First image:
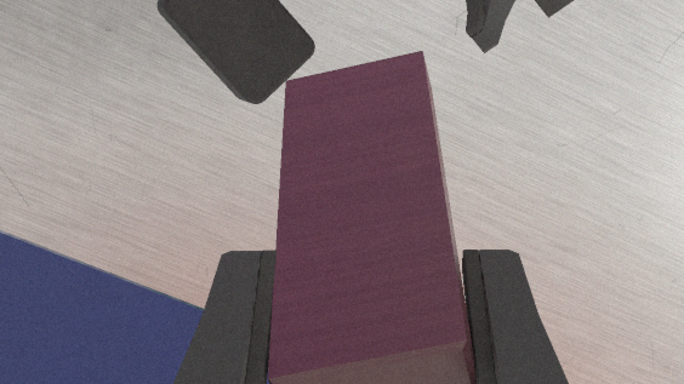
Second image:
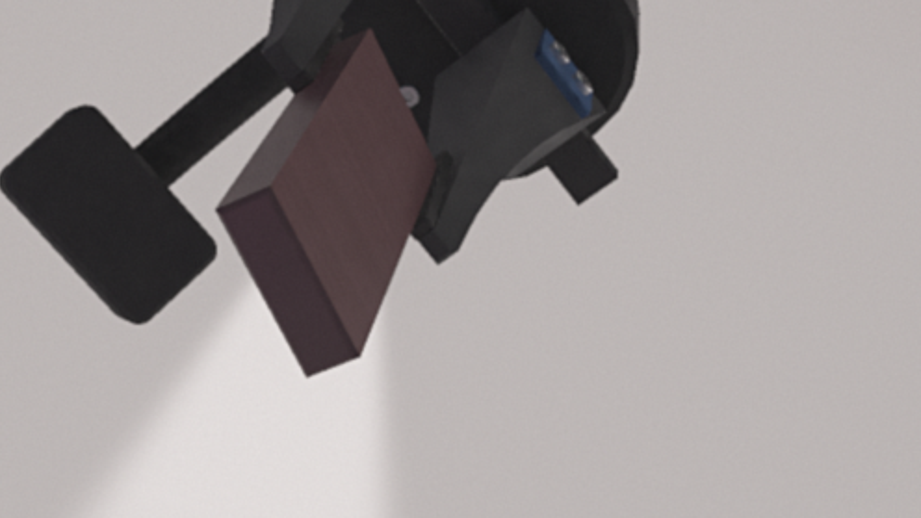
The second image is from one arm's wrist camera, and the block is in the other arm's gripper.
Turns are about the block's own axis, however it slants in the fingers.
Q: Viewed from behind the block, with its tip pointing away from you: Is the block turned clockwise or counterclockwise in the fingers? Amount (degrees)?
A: counterclockwise, 13°
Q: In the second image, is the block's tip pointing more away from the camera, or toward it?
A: toward
